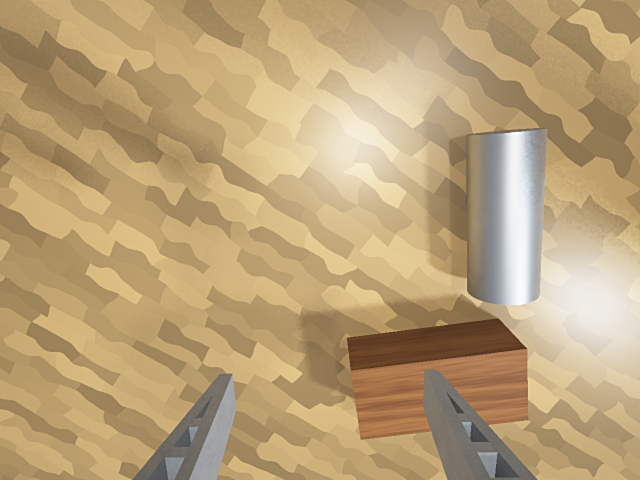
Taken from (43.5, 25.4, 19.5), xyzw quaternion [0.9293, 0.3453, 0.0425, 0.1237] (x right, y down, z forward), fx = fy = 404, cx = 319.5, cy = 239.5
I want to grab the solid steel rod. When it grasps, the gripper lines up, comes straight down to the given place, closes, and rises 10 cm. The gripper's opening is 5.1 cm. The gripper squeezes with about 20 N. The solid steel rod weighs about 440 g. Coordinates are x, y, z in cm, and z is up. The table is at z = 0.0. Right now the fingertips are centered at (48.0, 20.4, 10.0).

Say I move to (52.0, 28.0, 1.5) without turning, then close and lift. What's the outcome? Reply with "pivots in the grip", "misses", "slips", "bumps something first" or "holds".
holds

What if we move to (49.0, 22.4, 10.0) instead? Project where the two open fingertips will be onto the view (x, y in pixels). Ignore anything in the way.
(309, 363) and (503, 359)

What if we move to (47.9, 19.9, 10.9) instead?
(210, 423) and (413, 420)

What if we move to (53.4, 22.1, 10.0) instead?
(422, 460) and (603, 457)

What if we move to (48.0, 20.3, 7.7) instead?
(247, 350) and (404, 346)

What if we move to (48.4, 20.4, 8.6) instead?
(254, 371) and (421, 368)

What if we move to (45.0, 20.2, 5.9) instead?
(188, 276) and (330, 273)

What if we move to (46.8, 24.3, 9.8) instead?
(292, 256) and (496, 251)
